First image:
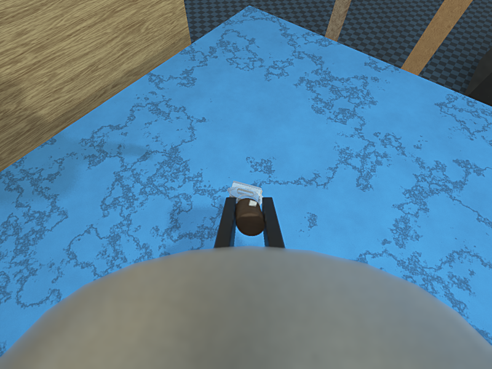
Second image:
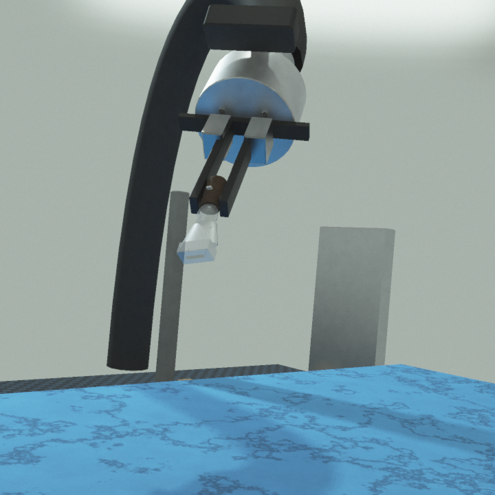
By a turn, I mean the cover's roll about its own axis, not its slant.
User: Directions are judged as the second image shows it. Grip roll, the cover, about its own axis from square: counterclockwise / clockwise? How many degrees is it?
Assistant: counterclockwise, 16°

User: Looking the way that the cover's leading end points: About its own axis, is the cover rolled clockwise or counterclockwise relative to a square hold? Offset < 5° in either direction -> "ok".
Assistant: clockwise

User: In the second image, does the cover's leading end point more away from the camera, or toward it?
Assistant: toward

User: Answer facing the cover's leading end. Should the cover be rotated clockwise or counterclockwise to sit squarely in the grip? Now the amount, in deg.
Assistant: clockwise, 16°
